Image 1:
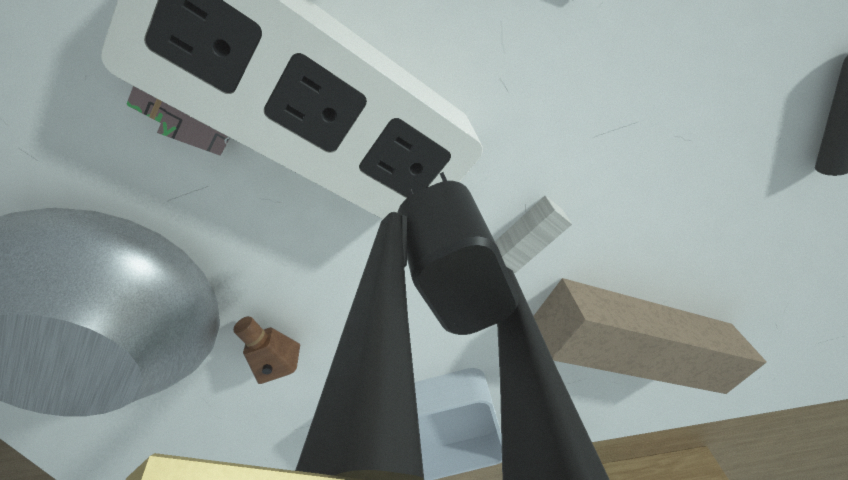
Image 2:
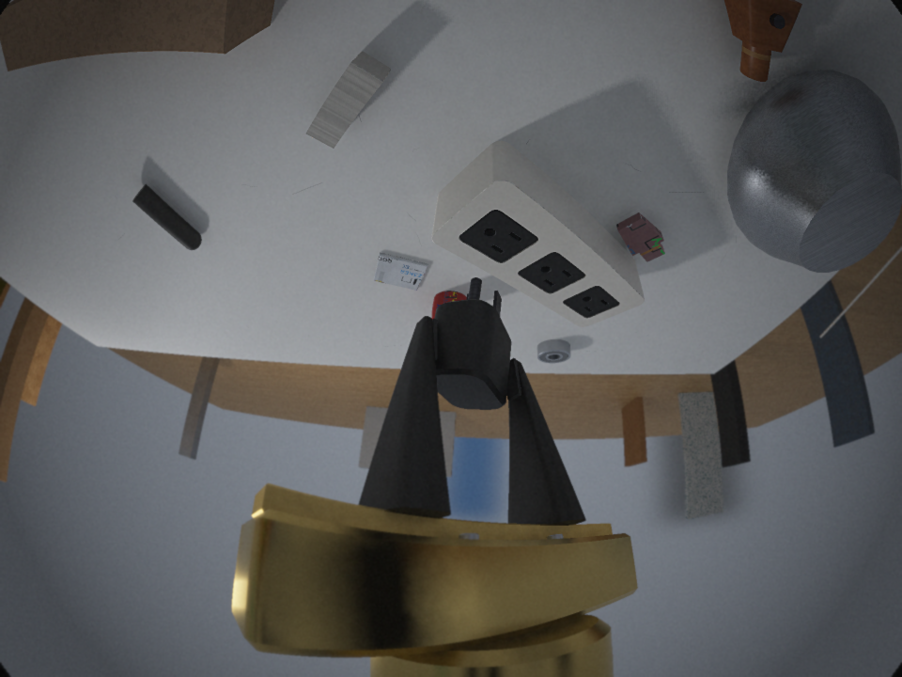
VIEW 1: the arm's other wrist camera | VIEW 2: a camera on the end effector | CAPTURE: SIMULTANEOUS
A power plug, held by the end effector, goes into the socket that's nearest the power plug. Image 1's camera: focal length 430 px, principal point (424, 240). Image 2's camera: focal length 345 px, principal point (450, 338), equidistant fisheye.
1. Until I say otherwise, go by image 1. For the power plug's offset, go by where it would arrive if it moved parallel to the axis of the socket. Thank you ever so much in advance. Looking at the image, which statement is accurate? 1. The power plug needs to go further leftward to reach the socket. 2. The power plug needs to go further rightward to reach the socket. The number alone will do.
1
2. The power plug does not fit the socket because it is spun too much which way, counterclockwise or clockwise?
clockwise
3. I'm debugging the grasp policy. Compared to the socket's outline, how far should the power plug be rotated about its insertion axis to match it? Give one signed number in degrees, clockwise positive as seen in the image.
-30°
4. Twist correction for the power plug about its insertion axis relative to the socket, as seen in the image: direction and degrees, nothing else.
counterclockwise 30°
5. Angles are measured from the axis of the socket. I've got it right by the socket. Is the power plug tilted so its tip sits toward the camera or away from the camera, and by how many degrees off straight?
Tip toward the camera, 4°
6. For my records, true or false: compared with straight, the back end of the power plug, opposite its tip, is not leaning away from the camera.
False
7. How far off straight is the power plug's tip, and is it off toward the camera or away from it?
4°, toward the camera
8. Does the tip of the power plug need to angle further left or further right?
Further right
